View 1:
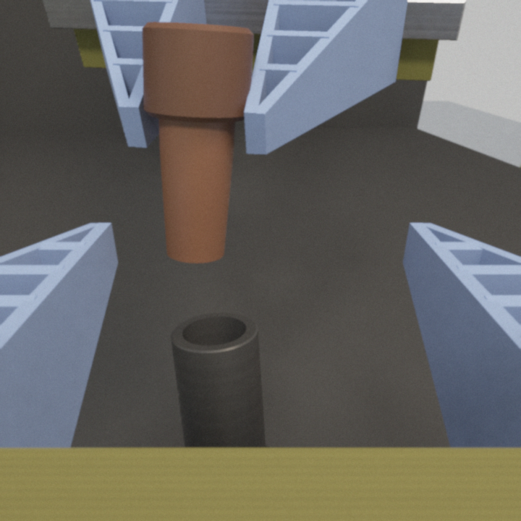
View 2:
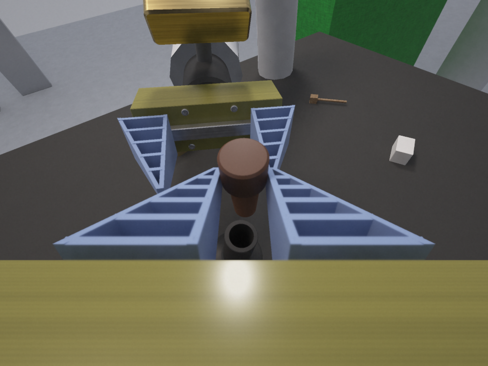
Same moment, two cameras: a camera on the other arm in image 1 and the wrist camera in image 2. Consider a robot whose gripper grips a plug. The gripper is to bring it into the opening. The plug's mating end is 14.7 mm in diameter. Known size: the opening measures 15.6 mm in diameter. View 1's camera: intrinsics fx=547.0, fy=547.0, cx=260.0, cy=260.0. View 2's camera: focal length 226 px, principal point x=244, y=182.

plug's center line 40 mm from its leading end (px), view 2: x=243, y=163
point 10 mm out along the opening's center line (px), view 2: x=242, y=229
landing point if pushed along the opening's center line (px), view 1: x=205, y=347
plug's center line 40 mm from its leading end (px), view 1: x=198, y=53
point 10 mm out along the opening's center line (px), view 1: x=210, y=292
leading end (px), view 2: x=245, y=207
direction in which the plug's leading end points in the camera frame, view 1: [-0.05, 0.93, 0.36]
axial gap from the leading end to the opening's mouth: 22.8 mm
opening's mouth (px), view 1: x=214, y=330
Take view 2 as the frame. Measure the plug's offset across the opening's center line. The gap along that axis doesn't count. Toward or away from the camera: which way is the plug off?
Away from the camera
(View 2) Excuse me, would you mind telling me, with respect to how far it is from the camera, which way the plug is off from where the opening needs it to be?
Too far from the camera
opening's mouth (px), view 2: x=241, y=235
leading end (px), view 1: x=195, y=252
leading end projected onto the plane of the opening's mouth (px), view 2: x=241, y=222
